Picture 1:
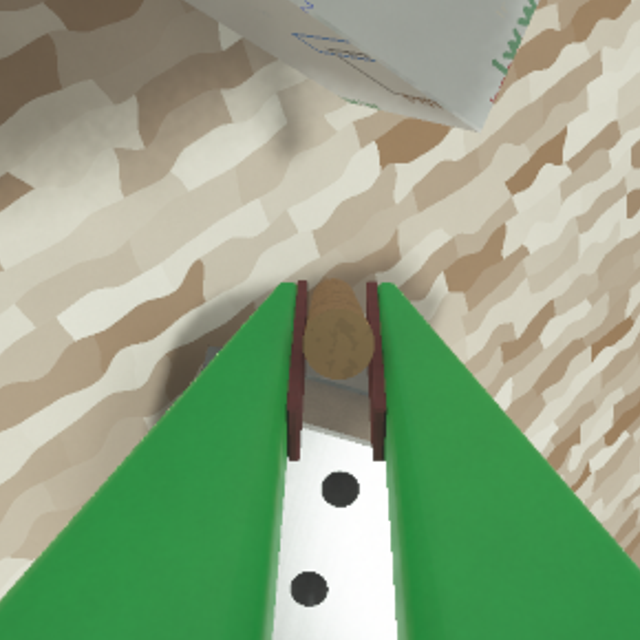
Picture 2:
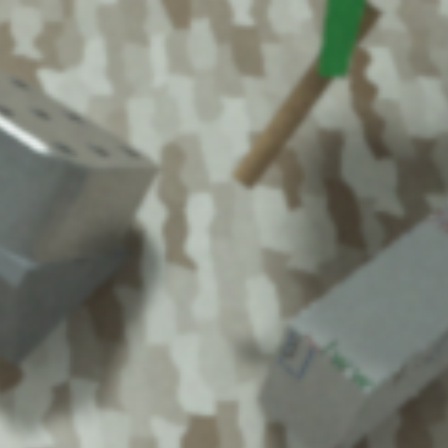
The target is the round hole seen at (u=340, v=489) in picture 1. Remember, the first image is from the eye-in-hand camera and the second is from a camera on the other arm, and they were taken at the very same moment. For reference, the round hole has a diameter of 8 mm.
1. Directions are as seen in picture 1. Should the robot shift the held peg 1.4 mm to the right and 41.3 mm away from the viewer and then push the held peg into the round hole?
Not yet. Swing the held peg's tail end 6 degrees away from the viewer, pivoting on its tip. Then make that move, and slide it straight in.
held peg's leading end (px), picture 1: (333, 299)
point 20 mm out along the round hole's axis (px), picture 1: (340, 537)
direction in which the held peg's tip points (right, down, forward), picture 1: [0.01, -0.04, 1.00]
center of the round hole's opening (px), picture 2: (99, 150)
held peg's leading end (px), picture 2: (241, 182)
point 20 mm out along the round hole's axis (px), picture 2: (130, 88)
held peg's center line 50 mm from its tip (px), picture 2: (353, 30)
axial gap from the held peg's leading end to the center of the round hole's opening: 11.6 mm
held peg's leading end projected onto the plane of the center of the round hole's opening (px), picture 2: (221, 216)
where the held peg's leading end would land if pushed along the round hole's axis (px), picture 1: (334, 288)
